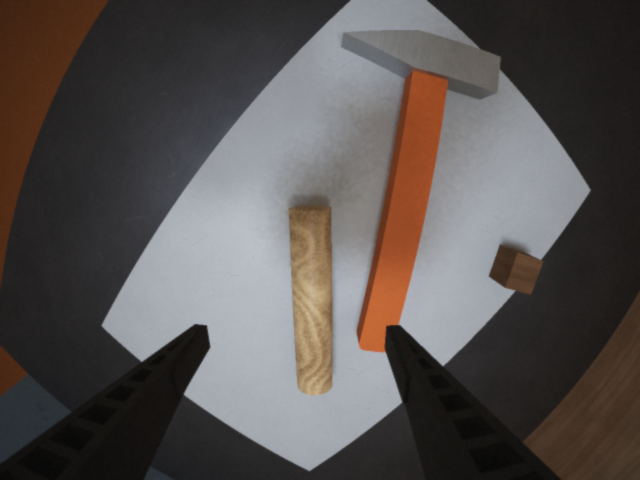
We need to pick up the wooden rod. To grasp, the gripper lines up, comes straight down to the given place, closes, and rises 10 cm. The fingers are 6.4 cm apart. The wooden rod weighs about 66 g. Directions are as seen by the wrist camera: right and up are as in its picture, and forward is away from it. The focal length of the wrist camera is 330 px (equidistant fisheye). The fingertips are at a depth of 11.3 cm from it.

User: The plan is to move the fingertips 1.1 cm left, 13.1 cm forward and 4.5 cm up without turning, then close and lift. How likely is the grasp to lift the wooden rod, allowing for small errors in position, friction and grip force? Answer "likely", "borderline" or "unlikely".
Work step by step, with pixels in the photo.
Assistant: Open fingertips: [251, 226] and [336, 225]
Their height above the table: 0.8 cm
Way in: clear.
The fingers overlap it by 2.2 cm from their tips.
Width at the pads: 3.0 cm
Once gripped, the pads press on it about 5° from head-on.
Weight: about 66 g
Center of mass: [312, 306], 6.1 cm horizontally from the middle of where it's gripped
The pads can hold that.
Answer: likely

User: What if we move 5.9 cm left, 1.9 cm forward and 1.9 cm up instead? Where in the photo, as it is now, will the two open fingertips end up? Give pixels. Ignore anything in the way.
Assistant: [107, 274] and [232, 277]

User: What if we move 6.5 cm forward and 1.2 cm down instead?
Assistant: [247, 323] and [361, 323]

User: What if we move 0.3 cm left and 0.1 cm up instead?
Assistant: [201, 332] and [376, 333]

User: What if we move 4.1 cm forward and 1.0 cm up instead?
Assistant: [235, 293] and [369, 293]
